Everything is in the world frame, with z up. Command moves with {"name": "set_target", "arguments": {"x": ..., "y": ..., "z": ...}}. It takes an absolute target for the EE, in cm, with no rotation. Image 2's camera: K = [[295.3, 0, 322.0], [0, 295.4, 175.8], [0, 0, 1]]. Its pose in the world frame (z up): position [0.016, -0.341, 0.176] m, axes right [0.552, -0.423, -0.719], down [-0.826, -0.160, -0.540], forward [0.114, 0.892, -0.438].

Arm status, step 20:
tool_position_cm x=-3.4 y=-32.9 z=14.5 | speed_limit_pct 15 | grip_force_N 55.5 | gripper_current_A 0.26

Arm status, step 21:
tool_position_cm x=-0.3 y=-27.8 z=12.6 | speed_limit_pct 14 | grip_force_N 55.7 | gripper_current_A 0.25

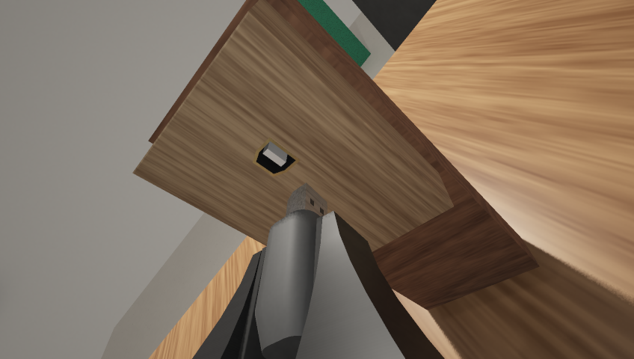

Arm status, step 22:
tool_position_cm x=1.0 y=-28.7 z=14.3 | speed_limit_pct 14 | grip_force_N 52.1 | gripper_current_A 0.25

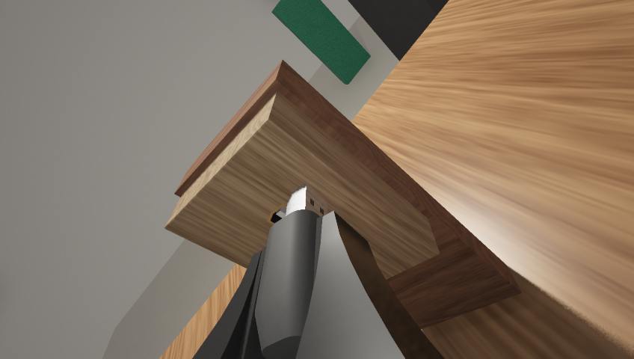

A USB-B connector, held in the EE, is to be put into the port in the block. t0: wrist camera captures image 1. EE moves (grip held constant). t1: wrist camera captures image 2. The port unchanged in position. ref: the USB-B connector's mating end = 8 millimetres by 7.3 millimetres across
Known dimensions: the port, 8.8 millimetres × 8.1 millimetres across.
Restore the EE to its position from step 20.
{"name": "set_target", "arguments": {"x": -3.4, "y": -32.9, "z": 14.5}}
